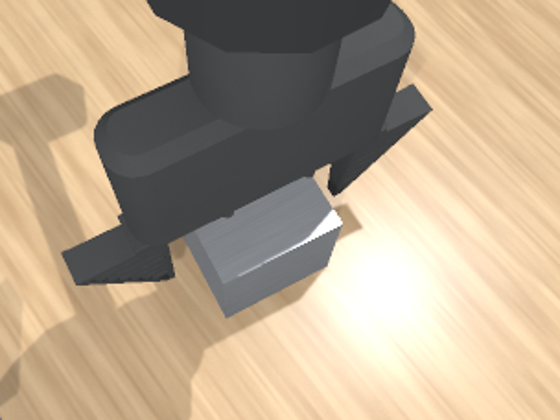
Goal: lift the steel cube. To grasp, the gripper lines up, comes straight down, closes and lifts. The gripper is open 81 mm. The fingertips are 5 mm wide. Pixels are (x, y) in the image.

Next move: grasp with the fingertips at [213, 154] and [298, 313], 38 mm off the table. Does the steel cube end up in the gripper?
Yes.
